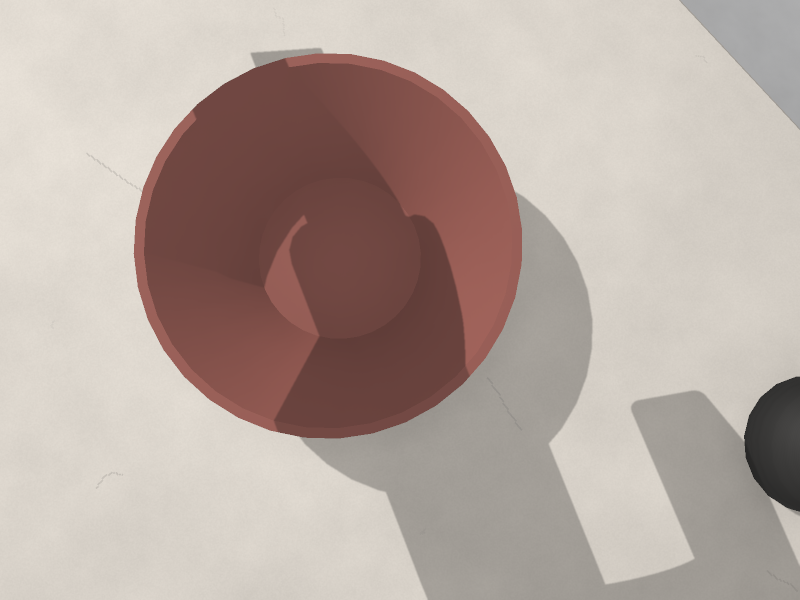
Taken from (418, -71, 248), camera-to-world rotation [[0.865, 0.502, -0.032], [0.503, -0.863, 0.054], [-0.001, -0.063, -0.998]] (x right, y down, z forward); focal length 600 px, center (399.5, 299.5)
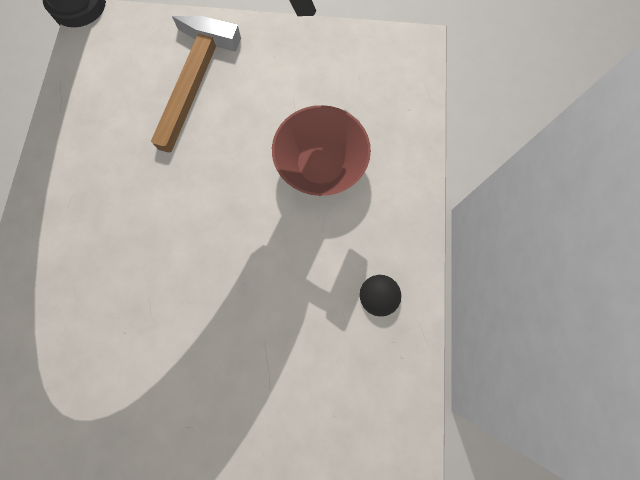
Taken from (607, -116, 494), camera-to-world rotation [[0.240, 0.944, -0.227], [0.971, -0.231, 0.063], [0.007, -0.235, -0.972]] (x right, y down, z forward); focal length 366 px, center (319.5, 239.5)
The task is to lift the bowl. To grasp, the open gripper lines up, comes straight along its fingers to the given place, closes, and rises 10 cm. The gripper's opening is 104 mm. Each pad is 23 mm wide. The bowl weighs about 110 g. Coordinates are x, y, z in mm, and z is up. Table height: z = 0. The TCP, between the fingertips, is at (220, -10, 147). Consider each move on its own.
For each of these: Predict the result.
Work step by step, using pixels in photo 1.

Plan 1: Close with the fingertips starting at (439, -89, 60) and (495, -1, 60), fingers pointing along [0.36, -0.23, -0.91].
Open fingertips: (431, 419) and (723, 266)
Their height above the table: 60 mm
Way in: clear.
Between the pads: nothing. They close 12 mm short of it.
Answer: The fingers miss it, and close on air.

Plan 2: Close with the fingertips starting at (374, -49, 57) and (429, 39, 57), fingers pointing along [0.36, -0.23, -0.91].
Open fingertips: (317, 207) and (599, 61)
Their height above the table: 57 mm
Way in: clear.
Between the pads: nothing. They close 9 mm short of it.
Answer: The fingers miss it, and close on air.
